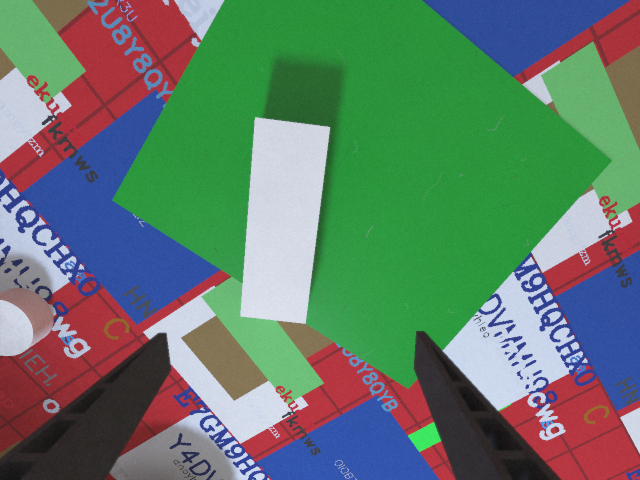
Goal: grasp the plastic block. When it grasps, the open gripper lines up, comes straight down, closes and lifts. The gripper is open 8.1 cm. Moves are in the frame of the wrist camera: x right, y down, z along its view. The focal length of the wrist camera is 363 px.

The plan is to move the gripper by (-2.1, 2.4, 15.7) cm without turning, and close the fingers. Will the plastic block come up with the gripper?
No

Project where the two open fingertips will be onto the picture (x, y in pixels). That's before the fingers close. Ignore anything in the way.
(226, 319) and (333, 318)

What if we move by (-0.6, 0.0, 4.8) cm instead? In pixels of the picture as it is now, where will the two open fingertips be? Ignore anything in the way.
(198, 318) and (373, 317)

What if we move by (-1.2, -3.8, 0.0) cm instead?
(133, 237) and (378, 235)

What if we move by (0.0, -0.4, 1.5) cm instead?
(186, 328) and (404, 327)
